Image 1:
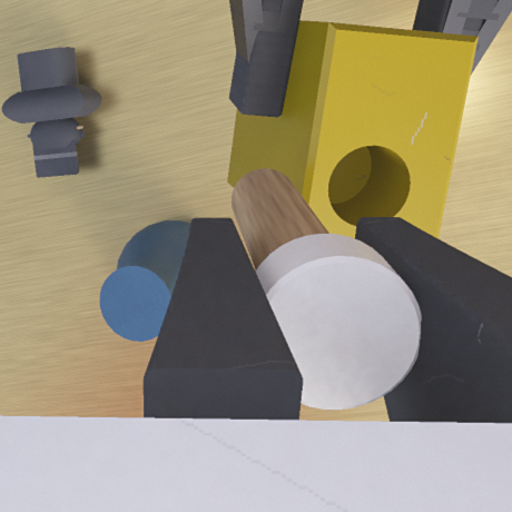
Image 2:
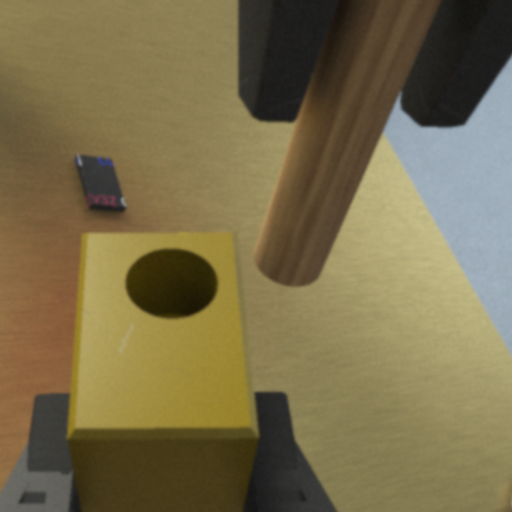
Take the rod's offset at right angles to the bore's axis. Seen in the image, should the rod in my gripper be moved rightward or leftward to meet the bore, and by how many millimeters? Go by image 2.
Leftward, 16.7 mm

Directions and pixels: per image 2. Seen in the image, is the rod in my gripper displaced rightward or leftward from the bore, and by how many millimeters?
Rightward, 16.7 mm

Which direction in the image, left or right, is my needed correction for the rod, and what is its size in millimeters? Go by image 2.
Left, 16.7 mm

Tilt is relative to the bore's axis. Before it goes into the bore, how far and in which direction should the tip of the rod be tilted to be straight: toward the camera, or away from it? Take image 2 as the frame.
3° away from the camera

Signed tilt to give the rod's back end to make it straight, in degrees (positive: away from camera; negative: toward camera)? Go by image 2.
-3°

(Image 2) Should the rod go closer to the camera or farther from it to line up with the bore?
Closer

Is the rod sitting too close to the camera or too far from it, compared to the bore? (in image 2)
Too far

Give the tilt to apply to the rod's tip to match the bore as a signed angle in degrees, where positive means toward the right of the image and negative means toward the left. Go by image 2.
+7°
